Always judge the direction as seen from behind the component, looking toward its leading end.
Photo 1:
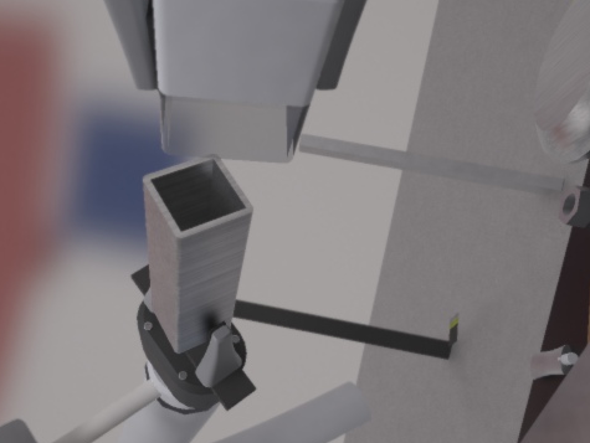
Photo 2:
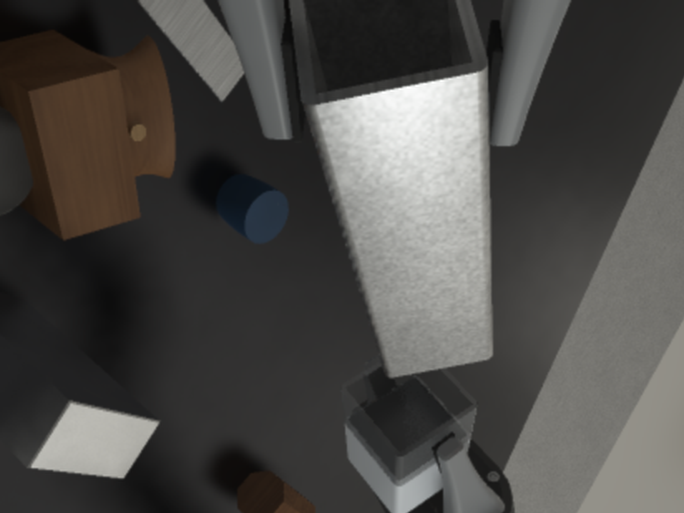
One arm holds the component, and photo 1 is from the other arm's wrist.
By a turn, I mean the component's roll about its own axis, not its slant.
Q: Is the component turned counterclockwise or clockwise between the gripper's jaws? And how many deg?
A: 9 degrees counterclockwise
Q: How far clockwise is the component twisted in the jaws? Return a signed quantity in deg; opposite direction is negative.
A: -9
